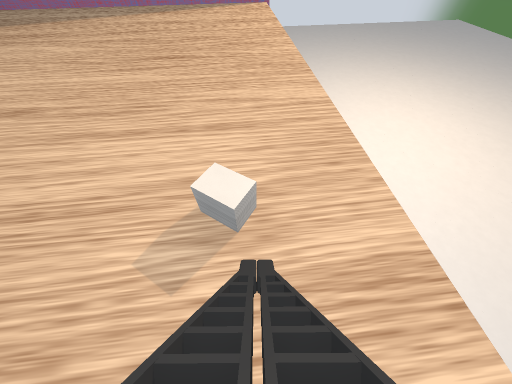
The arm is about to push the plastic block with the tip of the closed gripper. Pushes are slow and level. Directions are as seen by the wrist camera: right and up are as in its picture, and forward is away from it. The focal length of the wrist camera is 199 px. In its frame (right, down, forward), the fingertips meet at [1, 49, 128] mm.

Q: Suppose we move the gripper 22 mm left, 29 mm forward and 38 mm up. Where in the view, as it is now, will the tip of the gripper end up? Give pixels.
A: [229, 205]

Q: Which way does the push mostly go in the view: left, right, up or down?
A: up

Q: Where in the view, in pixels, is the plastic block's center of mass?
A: [226, 197]

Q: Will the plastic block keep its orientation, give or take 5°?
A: Yes.

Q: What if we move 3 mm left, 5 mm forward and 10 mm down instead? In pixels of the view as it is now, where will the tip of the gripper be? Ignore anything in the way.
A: [252, 278]

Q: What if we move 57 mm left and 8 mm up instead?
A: [167, 254]
